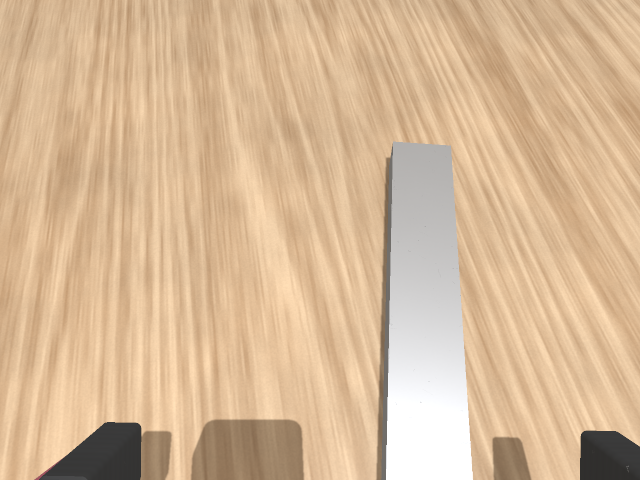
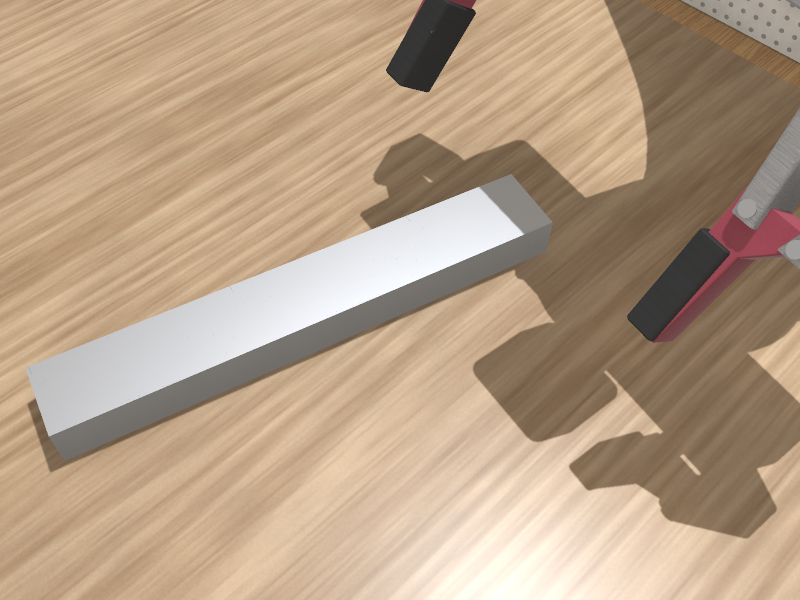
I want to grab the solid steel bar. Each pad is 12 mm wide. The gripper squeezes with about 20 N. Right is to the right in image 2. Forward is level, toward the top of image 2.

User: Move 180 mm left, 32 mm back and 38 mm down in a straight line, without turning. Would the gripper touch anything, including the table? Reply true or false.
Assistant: false
